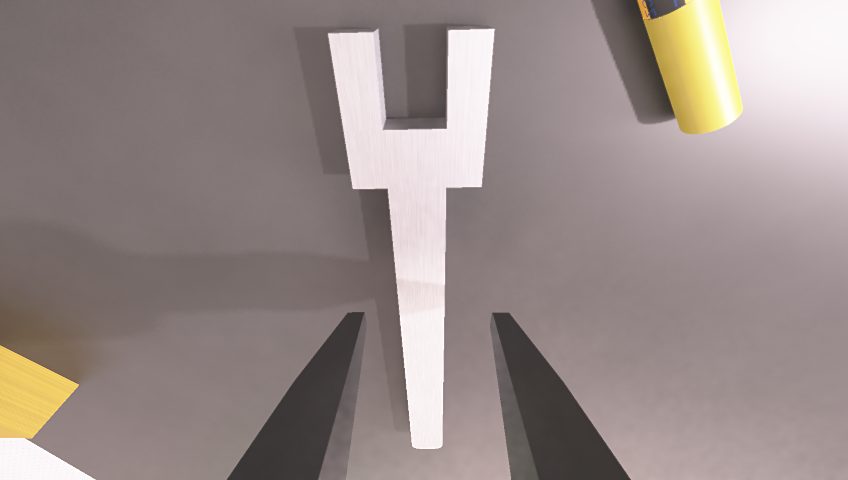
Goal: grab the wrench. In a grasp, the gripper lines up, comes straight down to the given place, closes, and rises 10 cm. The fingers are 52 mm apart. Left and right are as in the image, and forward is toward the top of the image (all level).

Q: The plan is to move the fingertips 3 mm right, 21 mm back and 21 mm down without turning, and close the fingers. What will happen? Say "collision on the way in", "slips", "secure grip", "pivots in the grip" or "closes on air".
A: secure grip

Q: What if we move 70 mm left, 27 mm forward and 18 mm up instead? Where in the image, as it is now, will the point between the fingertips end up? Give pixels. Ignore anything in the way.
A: (217, 302)

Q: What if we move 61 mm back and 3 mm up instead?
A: (427, 404)
